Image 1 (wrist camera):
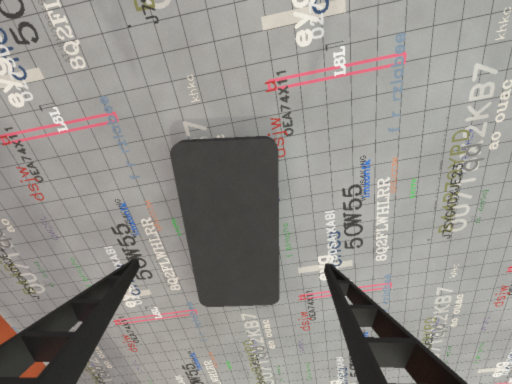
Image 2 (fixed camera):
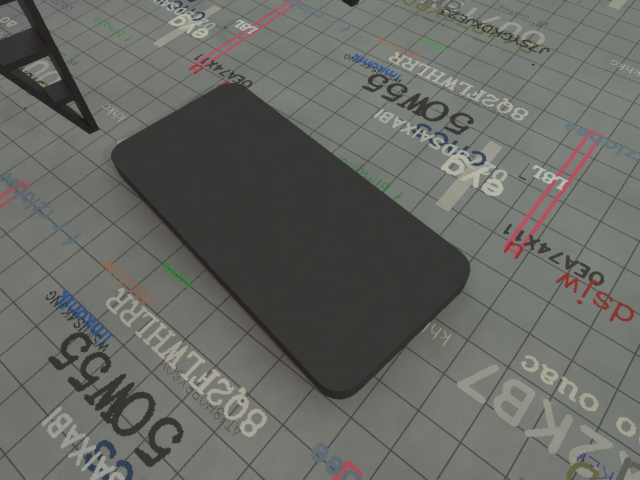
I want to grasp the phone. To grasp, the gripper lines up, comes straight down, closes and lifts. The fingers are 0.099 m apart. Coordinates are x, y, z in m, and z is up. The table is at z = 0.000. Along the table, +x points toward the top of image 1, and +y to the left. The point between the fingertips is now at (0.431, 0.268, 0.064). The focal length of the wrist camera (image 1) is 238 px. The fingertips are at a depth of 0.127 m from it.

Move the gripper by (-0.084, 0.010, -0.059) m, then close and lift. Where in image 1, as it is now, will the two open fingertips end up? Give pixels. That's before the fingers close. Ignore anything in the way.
(176, 292) and (285, 295)

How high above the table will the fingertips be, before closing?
0.005 m

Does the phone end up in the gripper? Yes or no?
Yes
